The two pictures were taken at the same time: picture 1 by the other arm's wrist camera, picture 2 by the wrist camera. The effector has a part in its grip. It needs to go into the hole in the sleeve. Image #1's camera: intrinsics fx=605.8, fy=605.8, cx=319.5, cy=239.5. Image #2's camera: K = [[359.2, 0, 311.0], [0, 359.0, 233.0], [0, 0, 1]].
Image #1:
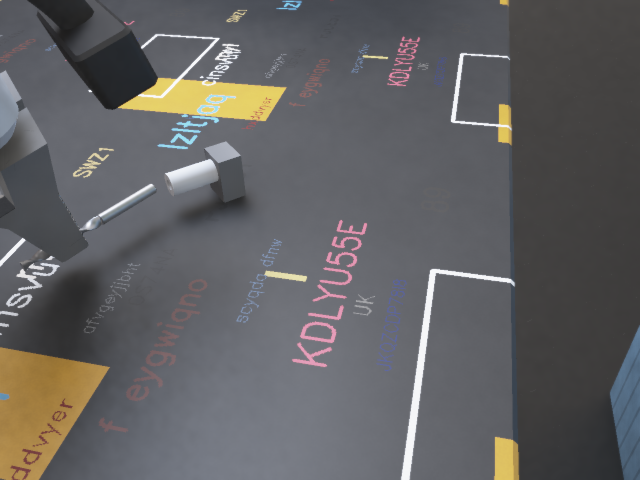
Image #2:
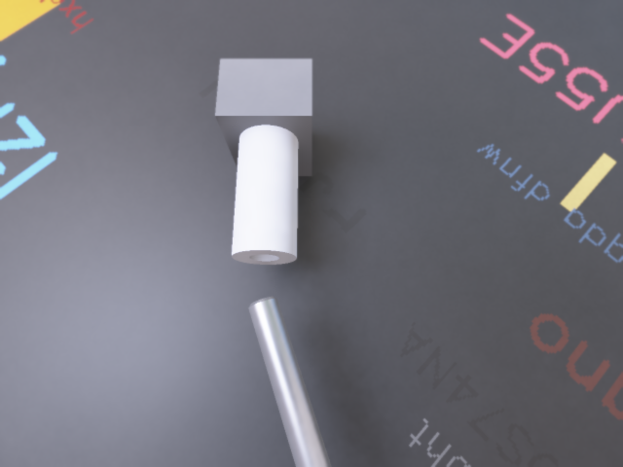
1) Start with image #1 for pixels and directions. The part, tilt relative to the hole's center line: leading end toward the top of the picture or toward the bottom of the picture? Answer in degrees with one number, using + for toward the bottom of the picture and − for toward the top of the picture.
-11.2
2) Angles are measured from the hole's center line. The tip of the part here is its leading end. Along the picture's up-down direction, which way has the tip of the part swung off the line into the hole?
Upward
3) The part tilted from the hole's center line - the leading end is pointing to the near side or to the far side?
far side
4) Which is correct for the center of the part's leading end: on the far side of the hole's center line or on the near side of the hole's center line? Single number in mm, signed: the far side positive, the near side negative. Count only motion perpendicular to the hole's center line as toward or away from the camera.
-0.7
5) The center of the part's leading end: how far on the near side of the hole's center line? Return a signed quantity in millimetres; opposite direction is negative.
+0.7
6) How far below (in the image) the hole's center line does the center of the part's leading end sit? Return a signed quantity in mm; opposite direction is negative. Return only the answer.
-1.0
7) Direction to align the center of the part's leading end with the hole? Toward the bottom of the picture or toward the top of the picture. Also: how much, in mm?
down, 1.0 mm
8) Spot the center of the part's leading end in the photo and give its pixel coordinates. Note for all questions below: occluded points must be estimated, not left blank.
x=153, y=187
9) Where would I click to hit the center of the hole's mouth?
x=169, y=185
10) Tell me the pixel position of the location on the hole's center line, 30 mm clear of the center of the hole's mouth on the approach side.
x=108, y=205
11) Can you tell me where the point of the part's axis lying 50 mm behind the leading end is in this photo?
x=63, y=242
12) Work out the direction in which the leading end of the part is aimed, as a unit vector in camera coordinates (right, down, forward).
[0.62, -0.52, 0.59]
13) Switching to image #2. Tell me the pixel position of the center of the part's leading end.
x=262, y=300
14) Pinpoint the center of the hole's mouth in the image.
x=264, y=257
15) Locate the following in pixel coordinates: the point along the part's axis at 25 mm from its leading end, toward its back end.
x=311, y=459
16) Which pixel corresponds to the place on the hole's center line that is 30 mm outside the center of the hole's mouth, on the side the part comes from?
x=257, y=448
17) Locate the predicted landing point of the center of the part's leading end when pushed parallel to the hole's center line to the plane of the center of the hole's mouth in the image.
x=263, y=256
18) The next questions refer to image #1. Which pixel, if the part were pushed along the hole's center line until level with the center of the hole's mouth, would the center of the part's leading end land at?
x=168, y=182
